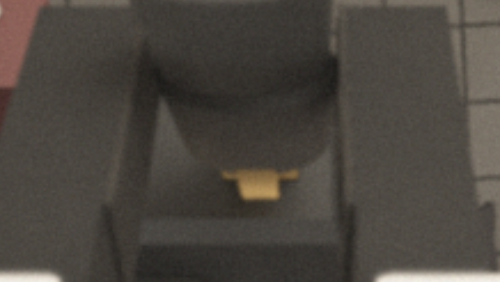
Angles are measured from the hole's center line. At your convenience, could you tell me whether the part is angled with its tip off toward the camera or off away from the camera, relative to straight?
Away

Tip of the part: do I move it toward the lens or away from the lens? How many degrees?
Toward the lens, 10.2°

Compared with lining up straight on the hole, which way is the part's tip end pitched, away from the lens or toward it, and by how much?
Away from the lens, 10.2°

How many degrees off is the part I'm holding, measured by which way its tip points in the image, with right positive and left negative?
1.7°

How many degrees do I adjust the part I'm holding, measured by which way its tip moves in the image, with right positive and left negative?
-1.7°
